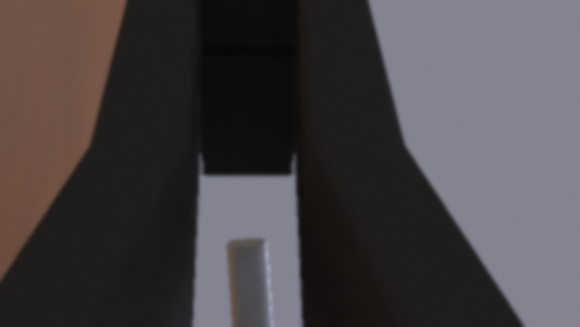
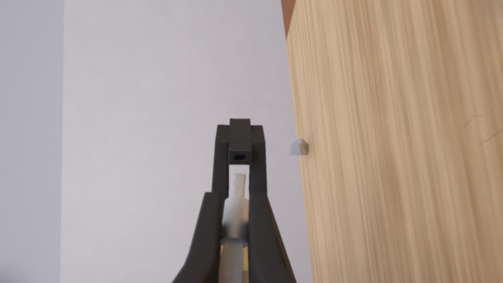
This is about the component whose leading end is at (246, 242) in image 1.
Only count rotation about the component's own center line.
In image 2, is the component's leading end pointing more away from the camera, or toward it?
away
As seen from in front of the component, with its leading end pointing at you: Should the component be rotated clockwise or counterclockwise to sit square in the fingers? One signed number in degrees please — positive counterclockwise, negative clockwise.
1
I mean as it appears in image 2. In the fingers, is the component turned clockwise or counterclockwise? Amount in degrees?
1° counterclockwise
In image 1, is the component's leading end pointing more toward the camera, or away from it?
toward
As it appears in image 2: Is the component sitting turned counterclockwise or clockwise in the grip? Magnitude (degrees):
1° counterclockwise
